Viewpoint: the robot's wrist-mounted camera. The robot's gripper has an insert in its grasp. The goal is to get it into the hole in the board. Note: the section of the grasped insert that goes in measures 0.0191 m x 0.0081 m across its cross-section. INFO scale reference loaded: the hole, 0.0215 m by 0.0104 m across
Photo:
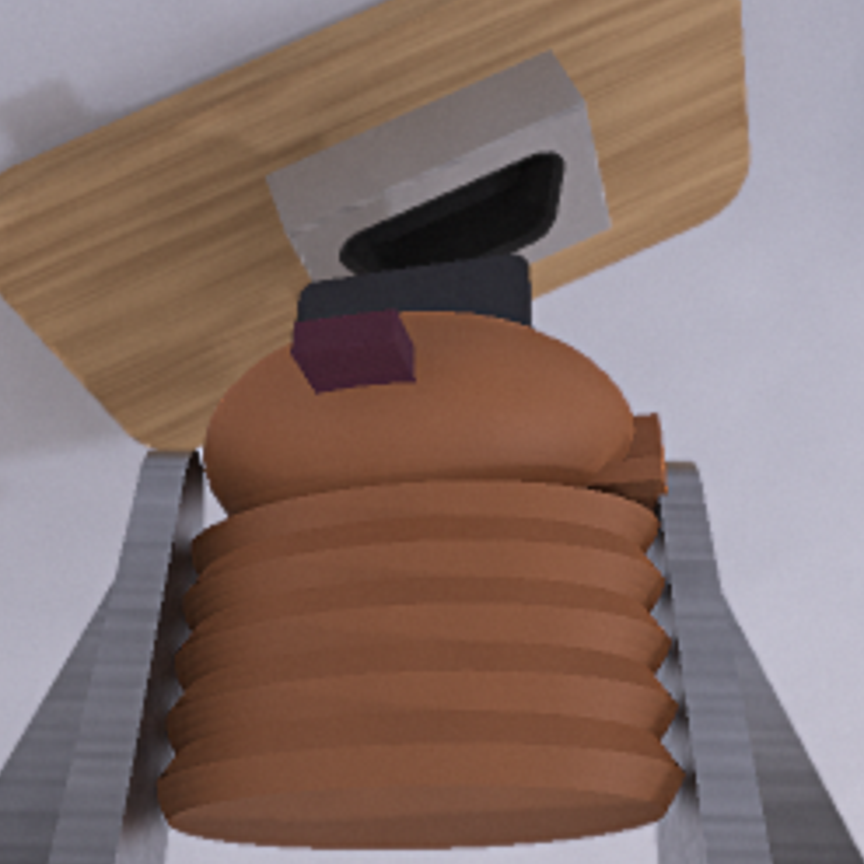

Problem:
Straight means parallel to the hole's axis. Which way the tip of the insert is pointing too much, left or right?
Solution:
It points too much to the right.

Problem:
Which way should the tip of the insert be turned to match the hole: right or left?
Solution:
Left

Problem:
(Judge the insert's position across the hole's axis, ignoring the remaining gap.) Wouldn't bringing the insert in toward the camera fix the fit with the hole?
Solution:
No

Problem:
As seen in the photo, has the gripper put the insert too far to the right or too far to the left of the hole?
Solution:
It has put it too far to the left.

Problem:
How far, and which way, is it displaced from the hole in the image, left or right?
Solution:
5.4 mm left
